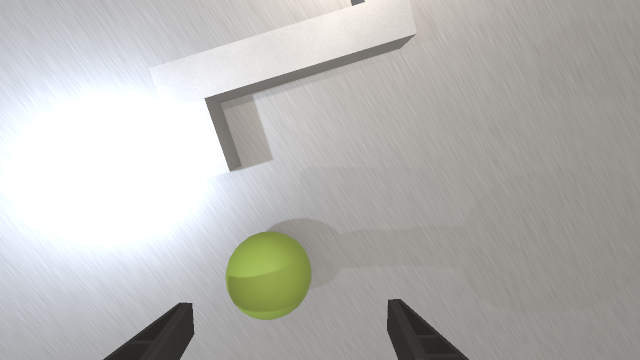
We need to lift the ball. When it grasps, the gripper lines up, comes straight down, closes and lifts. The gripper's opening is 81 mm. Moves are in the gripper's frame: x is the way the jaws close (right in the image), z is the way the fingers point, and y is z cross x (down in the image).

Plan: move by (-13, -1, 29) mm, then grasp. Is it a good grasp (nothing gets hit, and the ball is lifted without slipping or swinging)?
Yes

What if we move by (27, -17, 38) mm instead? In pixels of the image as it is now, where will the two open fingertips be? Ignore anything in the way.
(268, 245) and (419, 243)

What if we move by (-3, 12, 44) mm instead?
(218, 292) and (362, 290)

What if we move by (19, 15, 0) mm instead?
(241, 349) and (430, 345)

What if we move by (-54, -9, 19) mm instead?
(90, 279) and (265, 276)

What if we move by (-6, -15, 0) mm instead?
(175, 283) and (373, 280)

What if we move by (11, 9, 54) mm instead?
(247, 278) and (383, 276)
